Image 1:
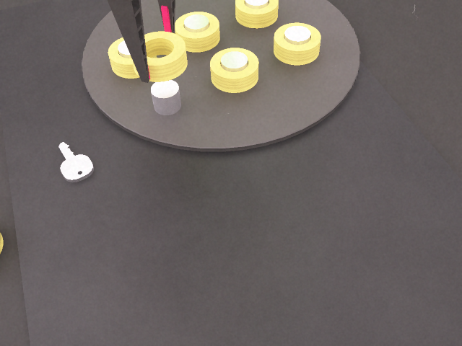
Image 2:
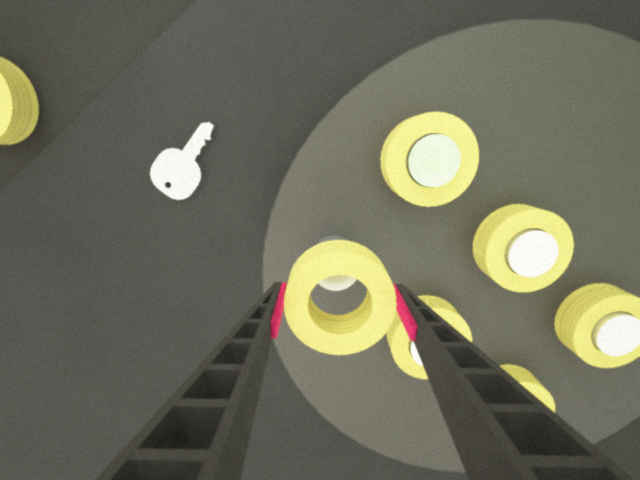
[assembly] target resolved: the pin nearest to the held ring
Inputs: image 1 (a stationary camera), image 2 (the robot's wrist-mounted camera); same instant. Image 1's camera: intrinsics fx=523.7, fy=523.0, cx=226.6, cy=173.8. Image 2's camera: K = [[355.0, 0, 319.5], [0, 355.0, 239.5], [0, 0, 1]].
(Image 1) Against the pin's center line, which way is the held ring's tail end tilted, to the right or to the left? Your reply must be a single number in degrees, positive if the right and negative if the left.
0
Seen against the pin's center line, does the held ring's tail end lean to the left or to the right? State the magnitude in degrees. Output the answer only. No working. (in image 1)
0°
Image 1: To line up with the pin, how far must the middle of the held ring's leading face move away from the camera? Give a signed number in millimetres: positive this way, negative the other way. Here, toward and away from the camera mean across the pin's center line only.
0.0
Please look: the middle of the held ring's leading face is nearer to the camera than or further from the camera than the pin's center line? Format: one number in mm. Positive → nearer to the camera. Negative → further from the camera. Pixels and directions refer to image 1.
0.0
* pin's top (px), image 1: (164, 88)
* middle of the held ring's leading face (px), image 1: (160, 64)
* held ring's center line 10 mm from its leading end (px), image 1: (159, 55)
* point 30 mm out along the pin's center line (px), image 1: (160, 61)
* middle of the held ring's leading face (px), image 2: (338, 288)
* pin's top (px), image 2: (335, 268)
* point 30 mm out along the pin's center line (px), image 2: (338, 291)
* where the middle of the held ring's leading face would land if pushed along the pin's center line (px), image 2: (335, 268)
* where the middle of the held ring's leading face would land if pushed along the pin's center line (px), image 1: (164, 88)
